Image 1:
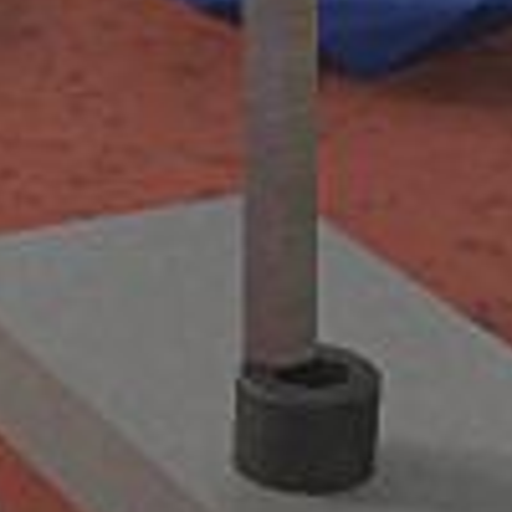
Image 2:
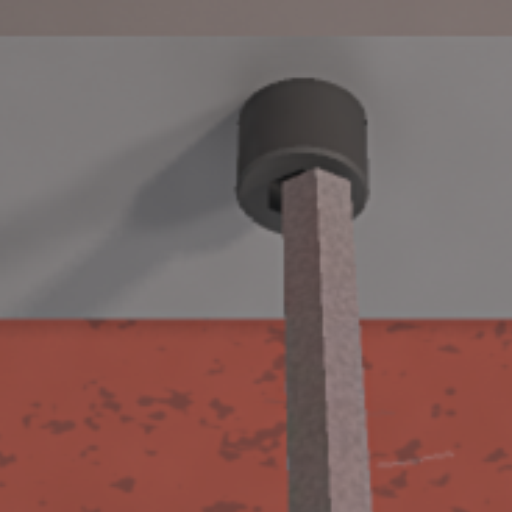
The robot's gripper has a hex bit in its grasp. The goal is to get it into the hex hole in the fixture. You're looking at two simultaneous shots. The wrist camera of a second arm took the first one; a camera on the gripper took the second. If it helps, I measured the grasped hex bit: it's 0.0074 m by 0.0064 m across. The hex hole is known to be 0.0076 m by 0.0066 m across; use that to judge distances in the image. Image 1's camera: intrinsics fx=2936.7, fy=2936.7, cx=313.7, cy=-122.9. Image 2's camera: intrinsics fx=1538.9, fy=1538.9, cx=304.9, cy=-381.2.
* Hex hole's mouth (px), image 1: (310, 371)
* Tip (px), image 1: (279, 354)
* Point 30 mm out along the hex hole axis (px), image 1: (331, 54)
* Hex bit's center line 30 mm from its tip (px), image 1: (280, 35)
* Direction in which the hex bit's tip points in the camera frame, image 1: [-0.01, 0.96, 0.27]
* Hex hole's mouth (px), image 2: (302, 195)
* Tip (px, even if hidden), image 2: (315, 191)
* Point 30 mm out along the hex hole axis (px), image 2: (301, 507)
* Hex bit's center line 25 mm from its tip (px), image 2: (326, 437)
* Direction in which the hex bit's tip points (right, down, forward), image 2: [-0.03, -0.47, 0.88]
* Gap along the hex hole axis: 1.6 mm
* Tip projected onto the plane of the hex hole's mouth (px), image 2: (315, 178)
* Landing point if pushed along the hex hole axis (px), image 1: (278, 370)

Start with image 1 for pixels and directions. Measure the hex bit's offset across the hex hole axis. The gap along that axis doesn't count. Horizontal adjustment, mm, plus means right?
2.8 mm

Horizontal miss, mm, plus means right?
-2.8 mm

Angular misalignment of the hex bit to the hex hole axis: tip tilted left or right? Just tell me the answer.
Right

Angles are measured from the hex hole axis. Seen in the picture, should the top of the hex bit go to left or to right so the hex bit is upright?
right
